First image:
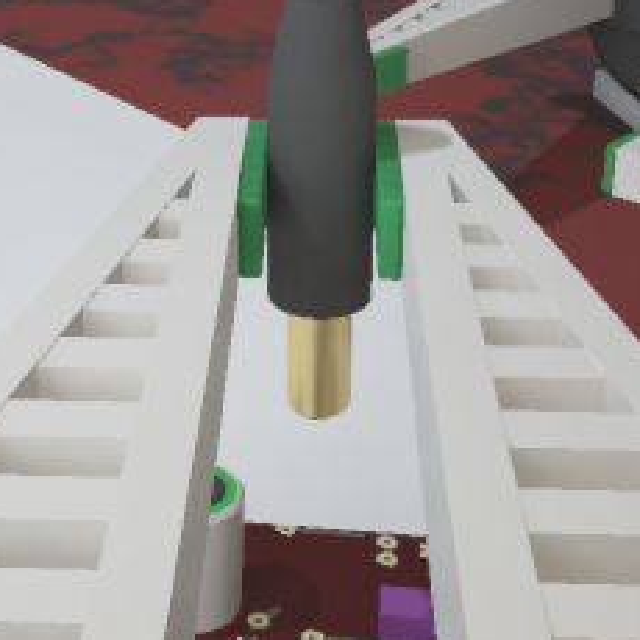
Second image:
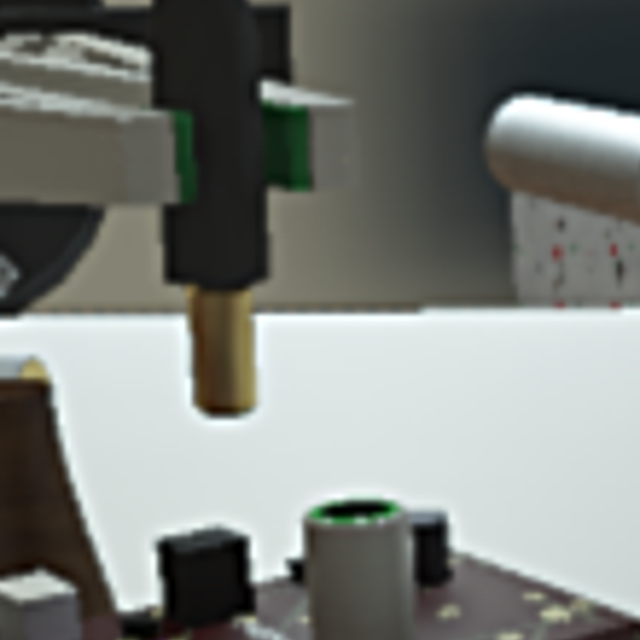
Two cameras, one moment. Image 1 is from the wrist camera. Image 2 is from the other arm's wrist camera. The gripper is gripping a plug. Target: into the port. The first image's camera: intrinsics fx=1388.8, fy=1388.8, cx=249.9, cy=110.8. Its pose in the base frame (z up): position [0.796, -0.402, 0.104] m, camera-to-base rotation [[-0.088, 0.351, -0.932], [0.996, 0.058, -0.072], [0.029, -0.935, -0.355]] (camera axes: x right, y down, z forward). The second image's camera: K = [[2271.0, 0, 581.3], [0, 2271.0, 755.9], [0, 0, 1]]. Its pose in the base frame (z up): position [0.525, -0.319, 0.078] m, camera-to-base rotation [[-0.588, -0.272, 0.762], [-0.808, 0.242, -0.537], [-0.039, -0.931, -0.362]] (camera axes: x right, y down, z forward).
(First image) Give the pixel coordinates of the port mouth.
(192, 489)
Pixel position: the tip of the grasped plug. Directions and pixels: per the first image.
(318, 407)
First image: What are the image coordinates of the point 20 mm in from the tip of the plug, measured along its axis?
(320, 194)
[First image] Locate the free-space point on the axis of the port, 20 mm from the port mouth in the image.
(195, 290)
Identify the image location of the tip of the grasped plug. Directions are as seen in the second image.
(226, 414)
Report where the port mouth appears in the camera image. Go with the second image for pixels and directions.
(354, 510)
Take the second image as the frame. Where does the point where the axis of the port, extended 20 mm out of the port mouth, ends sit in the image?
(336, 277)
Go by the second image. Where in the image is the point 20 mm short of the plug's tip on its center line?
(210, 165)
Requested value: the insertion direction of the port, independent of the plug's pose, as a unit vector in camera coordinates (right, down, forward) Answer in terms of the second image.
[0.04, 0.93, 0.36]
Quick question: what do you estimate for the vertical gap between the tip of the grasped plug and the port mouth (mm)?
10
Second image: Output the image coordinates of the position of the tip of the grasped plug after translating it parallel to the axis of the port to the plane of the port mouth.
(238, 531)
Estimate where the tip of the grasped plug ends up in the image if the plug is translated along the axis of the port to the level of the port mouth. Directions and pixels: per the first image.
(313, 505)
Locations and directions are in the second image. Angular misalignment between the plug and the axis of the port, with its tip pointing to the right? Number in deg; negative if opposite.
-2
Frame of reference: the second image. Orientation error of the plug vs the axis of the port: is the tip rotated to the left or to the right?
Left
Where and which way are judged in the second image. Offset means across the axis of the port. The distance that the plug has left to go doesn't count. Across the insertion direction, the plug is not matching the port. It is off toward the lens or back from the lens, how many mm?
Toward the lens, 4 mm.
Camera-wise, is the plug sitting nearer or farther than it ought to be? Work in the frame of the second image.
nearer
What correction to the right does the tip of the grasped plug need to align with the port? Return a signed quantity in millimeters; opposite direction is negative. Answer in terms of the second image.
+10
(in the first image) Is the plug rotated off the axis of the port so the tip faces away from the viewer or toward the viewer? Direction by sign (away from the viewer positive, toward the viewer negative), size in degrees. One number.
0
